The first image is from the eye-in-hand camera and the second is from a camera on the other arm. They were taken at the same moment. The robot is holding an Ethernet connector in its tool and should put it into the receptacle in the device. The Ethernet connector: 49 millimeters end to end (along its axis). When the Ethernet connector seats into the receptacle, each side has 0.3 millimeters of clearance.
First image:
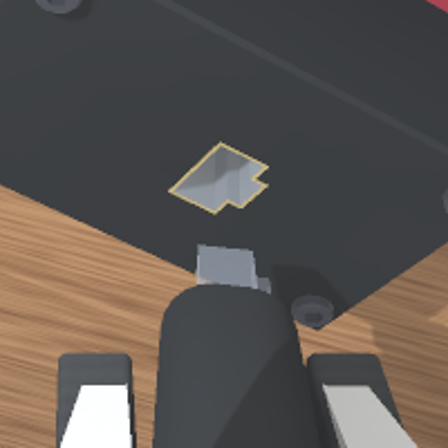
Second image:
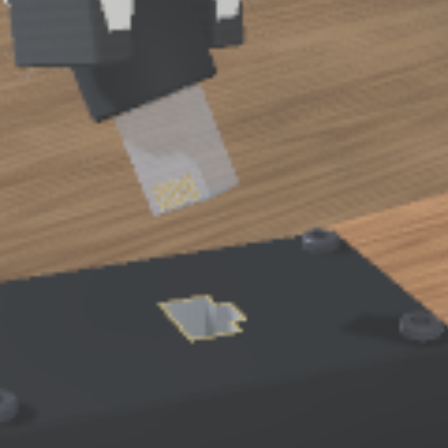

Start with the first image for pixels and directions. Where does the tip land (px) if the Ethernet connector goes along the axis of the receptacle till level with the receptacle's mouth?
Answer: (222, 174)

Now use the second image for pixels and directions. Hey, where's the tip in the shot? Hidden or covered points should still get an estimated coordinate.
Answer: (196, 200)

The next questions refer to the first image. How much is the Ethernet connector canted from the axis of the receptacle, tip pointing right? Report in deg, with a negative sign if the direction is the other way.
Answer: -2

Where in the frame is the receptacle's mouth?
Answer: (217, 179)

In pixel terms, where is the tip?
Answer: (222, 291)

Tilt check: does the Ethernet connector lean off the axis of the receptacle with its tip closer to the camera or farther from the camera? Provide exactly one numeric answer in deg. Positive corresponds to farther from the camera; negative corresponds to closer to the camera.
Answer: 28

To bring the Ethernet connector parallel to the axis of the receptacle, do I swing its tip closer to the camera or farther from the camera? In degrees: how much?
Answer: 28° closer

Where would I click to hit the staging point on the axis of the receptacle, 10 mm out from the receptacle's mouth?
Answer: (217, 240)

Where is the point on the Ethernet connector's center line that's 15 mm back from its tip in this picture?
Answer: (226, 363)

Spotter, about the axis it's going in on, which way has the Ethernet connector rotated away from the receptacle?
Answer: Counterclockwise

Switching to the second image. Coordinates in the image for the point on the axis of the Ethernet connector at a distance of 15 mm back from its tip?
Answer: (155, 99)

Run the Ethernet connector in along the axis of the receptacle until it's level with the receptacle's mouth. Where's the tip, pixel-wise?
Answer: (196, 314)

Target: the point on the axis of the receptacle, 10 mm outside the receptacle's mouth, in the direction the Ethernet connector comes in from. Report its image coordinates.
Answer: (199, 255)

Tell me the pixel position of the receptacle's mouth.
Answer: (199, 317)
